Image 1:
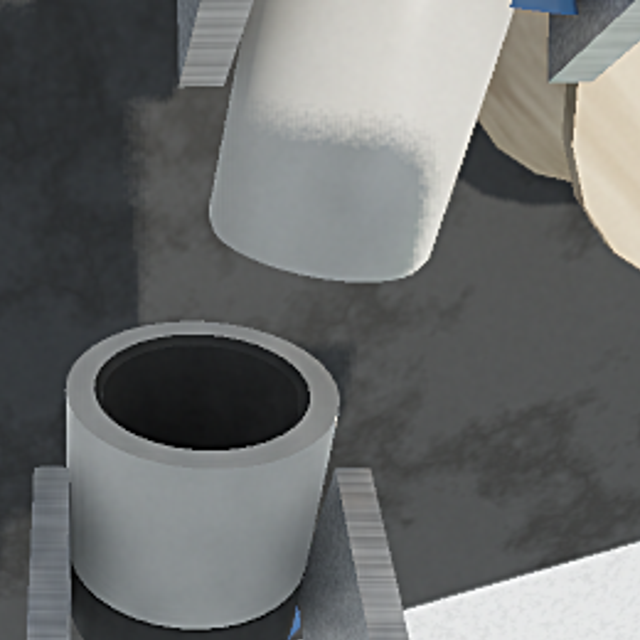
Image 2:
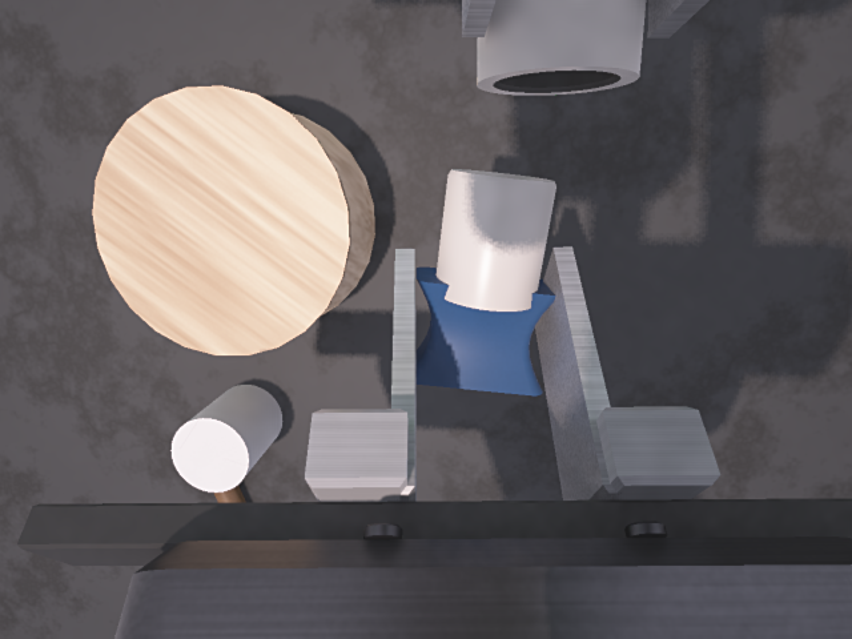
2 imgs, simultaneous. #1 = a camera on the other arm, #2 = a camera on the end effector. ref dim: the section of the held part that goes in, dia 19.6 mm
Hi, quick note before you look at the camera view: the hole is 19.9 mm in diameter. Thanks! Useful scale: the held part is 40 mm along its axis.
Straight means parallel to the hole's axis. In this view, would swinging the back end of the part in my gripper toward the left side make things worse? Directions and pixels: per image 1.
No

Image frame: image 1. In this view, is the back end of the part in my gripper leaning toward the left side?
No

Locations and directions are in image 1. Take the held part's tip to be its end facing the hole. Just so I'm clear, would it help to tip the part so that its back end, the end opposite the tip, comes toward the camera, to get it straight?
Yes

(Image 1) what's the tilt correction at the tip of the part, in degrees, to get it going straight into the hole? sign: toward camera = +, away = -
-5°

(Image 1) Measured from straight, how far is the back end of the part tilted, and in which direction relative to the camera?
5°, away from the camera

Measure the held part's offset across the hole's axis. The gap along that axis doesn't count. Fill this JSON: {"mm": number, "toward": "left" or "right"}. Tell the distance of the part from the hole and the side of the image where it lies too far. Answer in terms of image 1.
{"mm": 8.8, "toward": "right"}
